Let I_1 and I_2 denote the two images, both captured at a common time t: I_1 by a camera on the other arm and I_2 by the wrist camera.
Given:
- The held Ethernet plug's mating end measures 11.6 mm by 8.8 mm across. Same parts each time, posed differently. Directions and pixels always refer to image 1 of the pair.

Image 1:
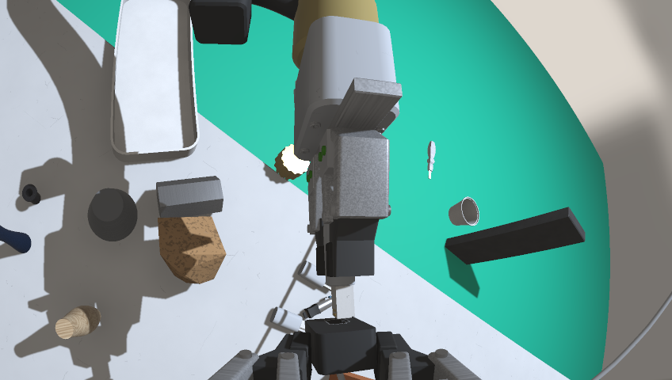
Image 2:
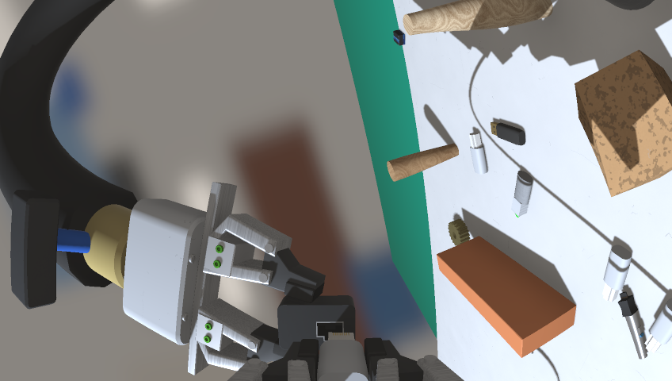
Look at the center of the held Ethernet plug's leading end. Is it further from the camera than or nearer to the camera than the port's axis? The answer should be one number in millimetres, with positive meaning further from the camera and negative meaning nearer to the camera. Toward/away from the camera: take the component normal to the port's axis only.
5.9
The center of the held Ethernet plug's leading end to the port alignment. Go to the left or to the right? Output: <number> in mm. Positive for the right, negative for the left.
-3.1
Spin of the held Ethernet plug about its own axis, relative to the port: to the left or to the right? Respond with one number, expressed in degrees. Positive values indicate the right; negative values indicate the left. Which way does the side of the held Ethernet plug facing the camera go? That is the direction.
-2
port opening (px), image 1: [335, 321]
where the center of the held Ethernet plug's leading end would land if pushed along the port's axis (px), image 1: [342, 319]

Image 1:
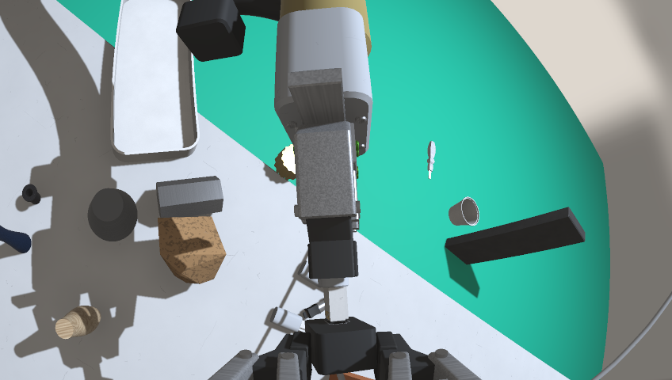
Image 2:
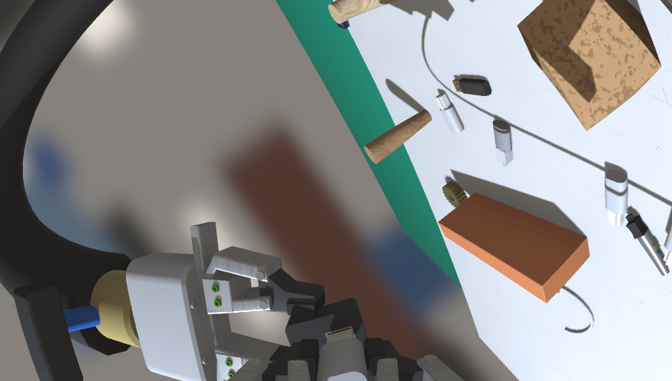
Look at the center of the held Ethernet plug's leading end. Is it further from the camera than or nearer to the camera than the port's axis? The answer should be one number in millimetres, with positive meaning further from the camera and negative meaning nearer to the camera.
0.1
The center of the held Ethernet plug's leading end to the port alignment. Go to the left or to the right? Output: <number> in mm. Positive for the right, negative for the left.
0.0
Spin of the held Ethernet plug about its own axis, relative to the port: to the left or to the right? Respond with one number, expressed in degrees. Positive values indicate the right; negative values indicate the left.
0
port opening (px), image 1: [335, 321]
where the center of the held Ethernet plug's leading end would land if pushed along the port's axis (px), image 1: [335, 321]

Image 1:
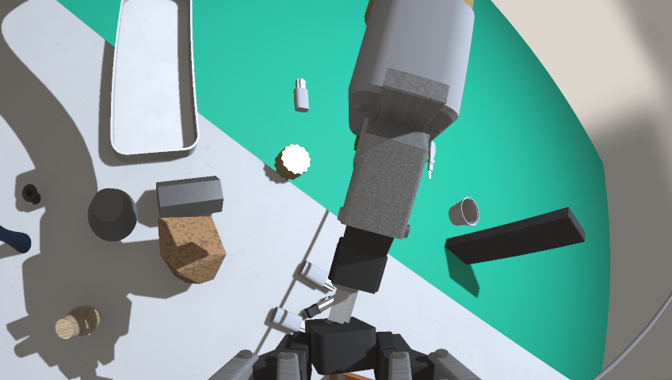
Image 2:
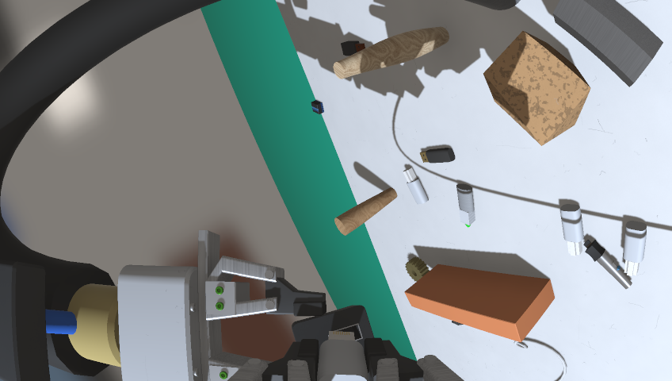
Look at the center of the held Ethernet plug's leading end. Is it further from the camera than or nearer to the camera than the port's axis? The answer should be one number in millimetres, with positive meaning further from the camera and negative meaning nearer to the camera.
-3.9
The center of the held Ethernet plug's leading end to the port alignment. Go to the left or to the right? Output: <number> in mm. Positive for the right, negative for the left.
-0.8
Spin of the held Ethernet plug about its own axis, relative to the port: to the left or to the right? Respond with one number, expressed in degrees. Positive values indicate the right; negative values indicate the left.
-19
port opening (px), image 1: [335, 321]
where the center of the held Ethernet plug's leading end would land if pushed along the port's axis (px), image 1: [337, 323]
